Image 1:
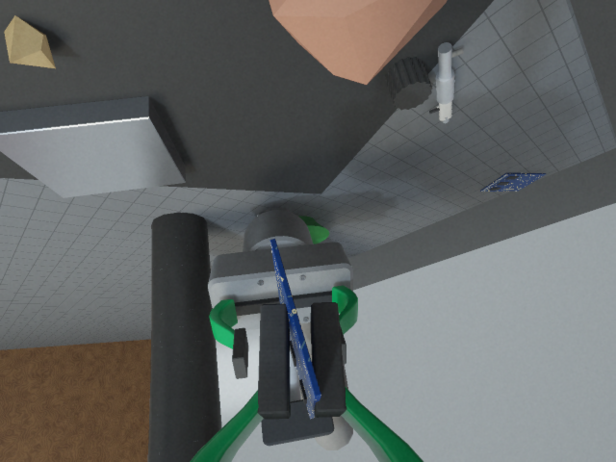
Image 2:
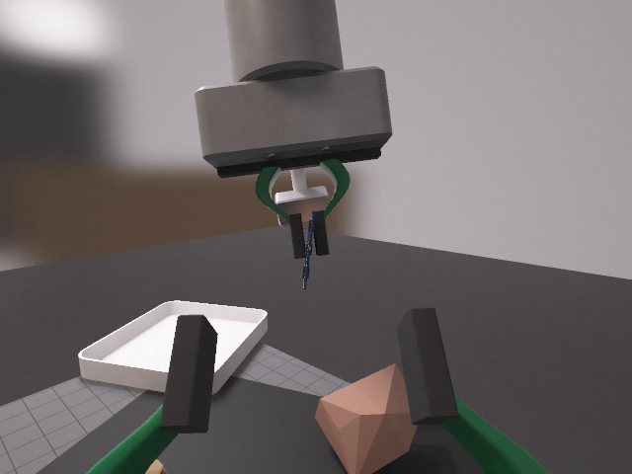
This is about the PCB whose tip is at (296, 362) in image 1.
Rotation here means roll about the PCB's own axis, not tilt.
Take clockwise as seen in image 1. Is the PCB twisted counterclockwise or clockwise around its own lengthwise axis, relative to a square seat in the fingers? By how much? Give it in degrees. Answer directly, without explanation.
Counterclockwise, 15°
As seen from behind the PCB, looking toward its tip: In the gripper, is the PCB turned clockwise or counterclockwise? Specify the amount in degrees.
Counterclockwise, 15°
